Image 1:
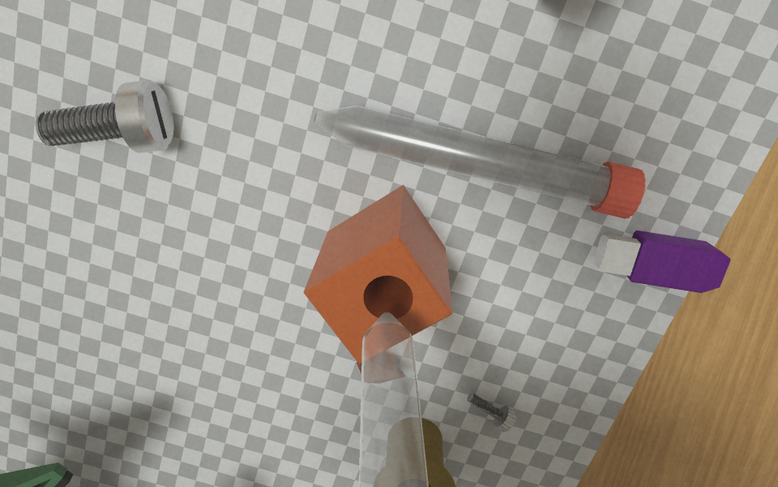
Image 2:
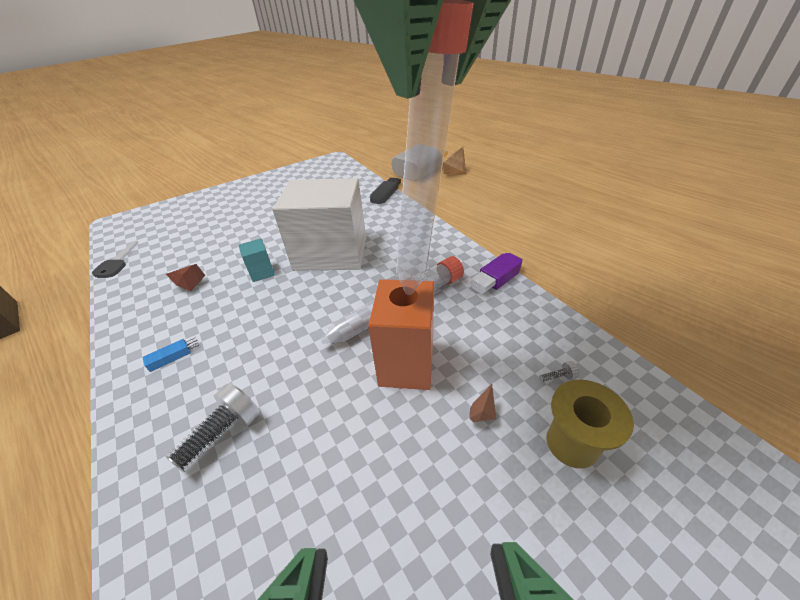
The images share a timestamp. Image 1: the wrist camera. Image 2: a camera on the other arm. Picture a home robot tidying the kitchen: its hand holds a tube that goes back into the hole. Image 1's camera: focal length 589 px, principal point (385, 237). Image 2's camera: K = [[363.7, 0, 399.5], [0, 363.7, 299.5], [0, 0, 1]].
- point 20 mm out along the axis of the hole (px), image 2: (401, 263)
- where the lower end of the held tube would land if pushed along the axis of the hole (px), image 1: (387, 309)
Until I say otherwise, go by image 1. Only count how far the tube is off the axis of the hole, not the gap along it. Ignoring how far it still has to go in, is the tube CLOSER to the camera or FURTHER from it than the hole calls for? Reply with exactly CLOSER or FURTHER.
FURTHER
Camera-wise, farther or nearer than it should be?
Farther
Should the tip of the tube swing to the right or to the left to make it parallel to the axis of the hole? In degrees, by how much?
right, 5°
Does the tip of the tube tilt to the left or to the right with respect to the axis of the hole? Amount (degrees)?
left, 5°
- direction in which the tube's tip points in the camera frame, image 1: [-0.02, -0.45, 0.89]
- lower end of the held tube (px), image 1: (386, 317)
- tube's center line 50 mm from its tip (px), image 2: (419, 196)
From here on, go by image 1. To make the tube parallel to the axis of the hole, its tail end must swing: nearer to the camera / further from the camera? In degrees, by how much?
nearer, 5°
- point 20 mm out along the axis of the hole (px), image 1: (384, 334)
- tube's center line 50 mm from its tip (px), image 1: (392, 456)
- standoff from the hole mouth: 4.6 mm
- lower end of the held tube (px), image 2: (408, 292)
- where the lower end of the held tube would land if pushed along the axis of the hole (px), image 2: (409, 299)
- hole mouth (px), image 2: (403, 296)
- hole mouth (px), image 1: (388, 298)
